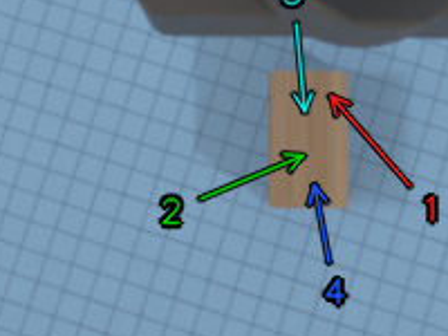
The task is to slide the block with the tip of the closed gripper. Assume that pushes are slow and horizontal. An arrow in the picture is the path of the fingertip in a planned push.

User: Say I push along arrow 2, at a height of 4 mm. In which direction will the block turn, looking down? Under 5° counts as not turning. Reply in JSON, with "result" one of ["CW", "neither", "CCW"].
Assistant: {"result": "CCW"}
